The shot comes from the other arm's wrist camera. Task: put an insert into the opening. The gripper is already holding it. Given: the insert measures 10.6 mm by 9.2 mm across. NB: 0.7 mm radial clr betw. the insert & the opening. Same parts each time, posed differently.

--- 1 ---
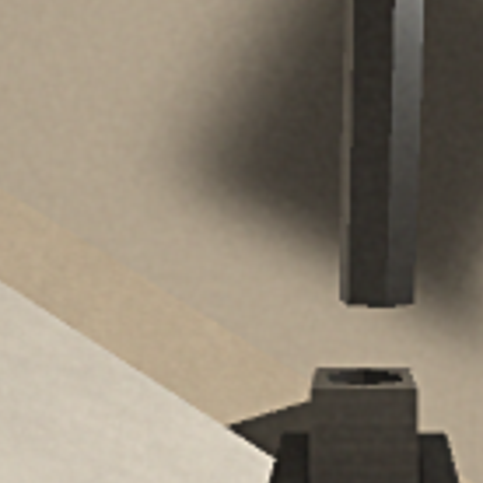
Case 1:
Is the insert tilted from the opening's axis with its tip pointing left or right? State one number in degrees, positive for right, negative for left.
-1
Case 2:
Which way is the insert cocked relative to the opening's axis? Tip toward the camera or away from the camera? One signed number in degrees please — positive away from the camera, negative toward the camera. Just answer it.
3
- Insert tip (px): [376, 301]

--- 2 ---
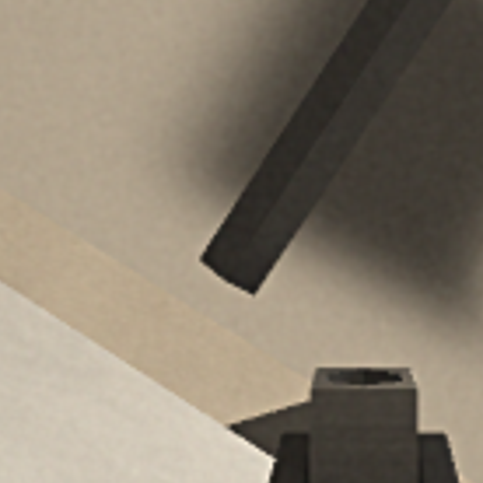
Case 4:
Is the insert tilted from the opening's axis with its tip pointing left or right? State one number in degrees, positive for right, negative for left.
-34
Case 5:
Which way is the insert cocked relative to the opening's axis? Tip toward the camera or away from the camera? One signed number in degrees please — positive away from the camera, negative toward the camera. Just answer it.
7
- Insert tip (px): [229, 274]

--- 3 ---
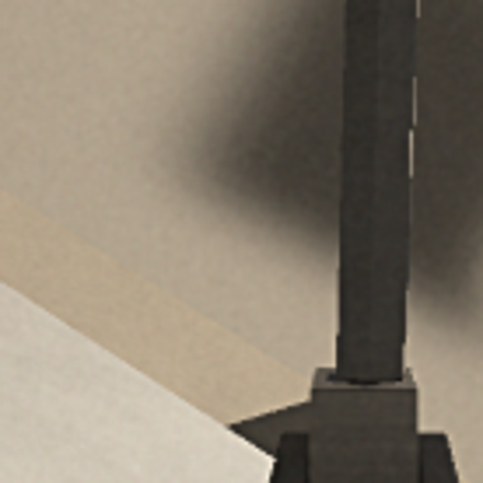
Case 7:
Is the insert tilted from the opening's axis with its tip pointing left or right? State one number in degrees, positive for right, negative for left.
-2
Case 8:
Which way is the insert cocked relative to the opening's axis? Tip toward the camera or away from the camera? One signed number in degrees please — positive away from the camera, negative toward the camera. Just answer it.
0
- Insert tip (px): [371, 373]

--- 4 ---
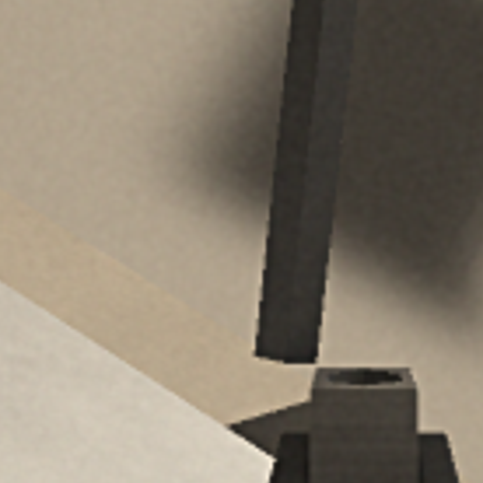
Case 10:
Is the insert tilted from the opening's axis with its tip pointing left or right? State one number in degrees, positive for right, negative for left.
-7
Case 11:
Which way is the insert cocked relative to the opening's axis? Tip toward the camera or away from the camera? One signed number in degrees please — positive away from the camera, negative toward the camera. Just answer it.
0
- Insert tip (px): [286, 357]

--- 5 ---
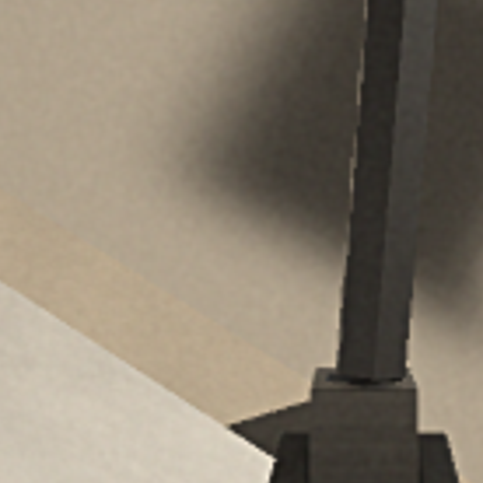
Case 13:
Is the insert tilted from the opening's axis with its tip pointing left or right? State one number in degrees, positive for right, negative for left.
-5
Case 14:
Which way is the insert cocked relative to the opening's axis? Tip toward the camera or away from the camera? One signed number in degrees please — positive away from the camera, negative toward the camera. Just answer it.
-3
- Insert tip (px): [369, 373]

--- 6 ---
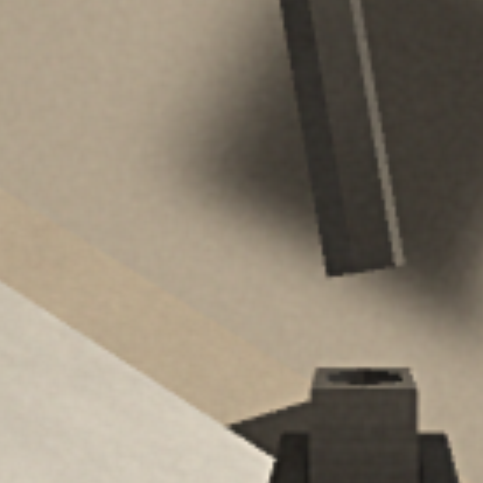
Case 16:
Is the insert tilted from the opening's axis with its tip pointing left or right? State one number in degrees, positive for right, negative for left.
10
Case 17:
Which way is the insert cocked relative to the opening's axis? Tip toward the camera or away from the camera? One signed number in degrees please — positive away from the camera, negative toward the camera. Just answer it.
-4
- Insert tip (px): [365, 271]

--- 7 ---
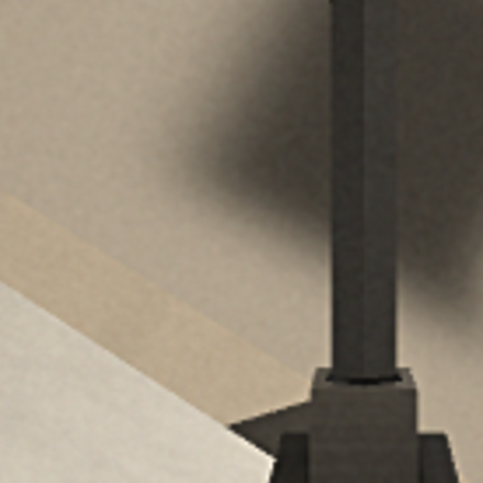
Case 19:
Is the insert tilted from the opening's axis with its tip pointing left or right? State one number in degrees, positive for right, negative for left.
0
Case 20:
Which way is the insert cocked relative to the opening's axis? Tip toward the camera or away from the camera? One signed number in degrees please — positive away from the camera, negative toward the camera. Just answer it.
0
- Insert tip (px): [363, 371]

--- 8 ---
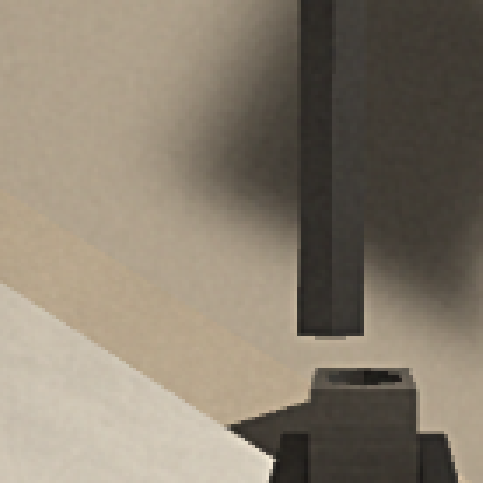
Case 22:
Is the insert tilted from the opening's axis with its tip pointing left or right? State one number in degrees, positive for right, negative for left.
0
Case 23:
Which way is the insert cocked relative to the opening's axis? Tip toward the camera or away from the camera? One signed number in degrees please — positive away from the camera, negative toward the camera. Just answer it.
-2
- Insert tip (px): [330, 333]
